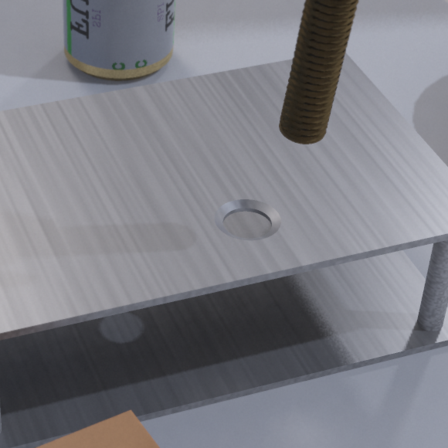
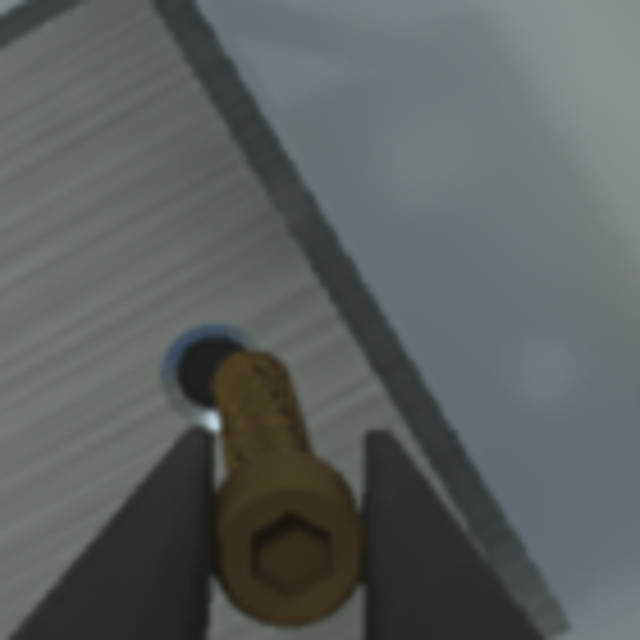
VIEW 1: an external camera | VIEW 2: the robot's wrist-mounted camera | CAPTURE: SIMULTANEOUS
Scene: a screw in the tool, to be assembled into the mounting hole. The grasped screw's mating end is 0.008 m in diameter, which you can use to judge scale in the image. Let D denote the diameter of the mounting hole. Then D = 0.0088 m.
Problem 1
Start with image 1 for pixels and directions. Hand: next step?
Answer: Swing the screw's back end 5 degrees left and 5 degrees farther from the camera, pivoting on its tip. Move the screw 7.6 mm left and 5.0 mm farther from the camera. Then slide it straight in.
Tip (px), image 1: (301, 129)
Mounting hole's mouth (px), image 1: (247, 219)
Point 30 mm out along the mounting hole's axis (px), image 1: (260, 75)
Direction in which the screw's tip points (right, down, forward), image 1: [-0.08, 0.67, 0.73]
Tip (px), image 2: (252, 387)
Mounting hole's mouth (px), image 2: (216, 376)
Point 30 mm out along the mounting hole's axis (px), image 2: (203, 490)
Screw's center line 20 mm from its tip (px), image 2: (267, 450)
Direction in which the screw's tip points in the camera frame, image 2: [-0.06, -0.10, 0.99]
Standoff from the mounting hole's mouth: 23.4 mm
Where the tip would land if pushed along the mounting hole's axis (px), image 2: (258, 307)
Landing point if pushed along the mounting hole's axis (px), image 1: (288, 240)
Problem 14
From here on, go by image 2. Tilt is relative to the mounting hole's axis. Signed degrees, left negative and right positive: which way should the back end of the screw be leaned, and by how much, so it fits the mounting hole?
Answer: -5°
